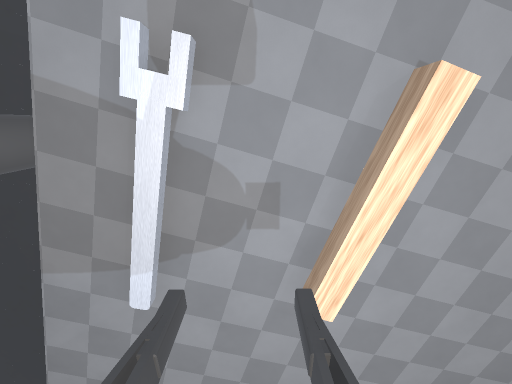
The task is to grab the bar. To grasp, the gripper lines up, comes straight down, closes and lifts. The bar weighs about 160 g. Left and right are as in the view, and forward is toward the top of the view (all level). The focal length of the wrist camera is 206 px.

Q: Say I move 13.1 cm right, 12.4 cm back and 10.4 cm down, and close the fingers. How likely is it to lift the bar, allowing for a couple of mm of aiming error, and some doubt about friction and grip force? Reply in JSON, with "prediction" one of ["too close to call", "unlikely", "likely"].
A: {"prediction": "unlikely"}
